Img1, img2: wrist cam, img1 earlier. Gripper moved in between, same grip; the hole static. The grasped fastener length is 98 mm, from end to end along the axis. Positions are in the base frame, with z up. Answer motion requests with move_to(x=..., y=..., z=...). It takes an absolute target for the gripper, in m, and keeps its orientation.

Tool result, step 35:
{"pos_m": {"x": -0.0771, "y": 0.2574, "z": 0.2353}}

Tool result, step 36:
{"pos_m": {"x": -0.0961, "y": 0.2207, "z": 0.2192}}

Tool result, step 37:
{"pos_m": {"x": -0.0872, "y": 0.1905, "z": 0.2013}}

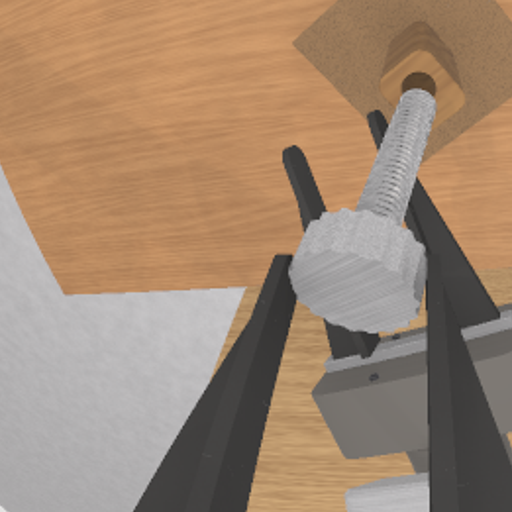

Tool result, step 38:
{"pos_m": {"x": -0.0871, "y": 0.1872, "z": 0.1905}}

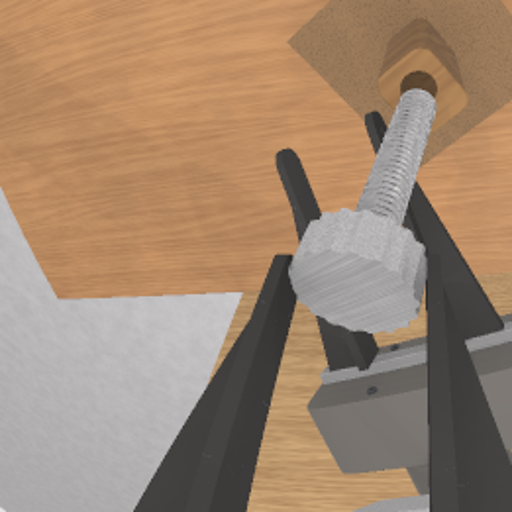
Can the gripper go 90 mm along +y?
move_to(x=-0.0871, y=0.2772, z=0.1905)
